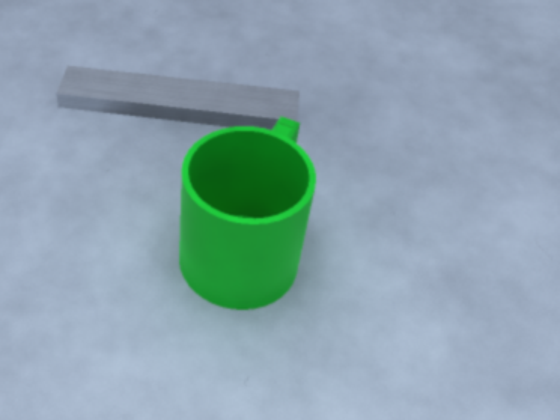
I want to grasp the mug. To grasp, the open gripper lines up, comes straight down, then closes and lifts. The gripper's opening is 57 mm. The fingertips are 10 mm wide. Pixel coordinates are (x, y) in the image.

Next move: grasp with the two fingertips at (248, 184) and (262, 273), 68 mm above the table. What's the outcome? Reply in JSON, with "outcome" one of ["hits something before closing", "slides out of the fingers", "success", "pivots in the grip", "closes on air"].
{"outcome": "success"}
